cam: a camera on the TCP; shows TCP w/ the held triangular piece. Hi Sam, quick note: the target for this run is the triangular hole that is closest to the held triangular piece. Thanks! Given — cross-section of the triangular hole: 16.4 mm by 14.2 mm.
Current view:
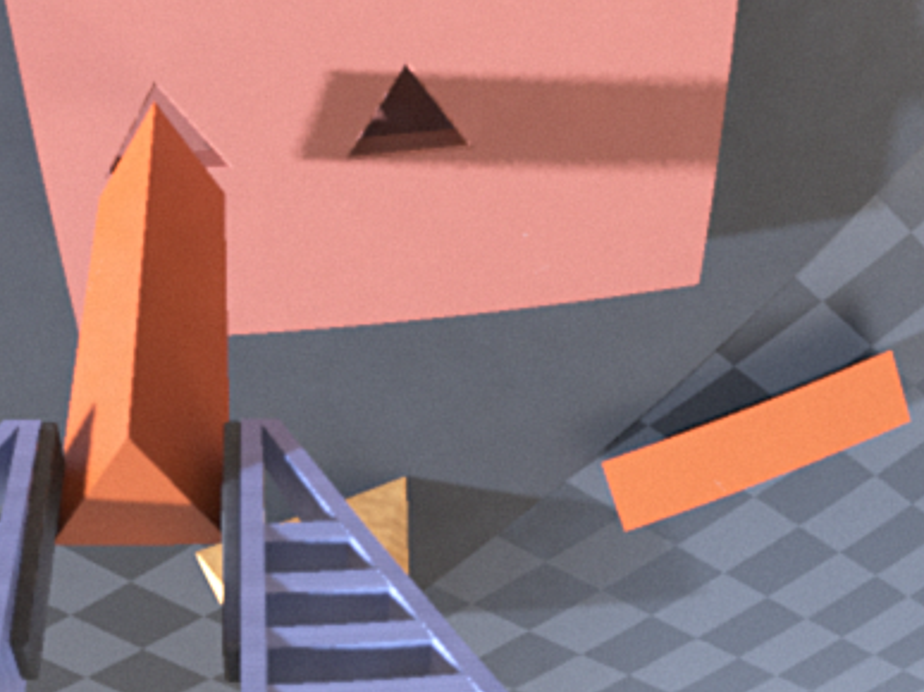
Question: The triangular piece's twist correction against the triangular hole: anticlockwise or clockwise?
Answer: The twist correction is anticlockwise.
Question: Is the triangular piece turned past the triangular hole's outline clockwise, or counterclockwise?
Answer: clockwise
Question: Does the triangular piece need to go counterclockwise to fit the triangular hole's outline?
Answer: Yes
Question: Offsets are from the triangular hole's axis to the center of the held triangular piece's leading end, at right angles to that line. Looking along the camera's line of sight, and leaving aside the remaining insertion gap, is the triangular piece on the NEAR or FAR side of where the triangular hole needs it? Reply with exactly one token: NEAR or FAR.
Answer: NEAR
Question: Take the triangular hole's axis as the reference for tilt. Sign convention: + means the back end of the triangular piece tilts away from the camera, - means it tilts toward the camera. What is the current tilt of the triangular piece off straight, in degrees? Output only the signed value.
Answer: -6
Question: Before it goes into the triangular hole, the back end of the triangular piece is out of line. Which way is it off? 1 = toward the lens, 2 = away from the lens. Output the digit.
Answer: 1
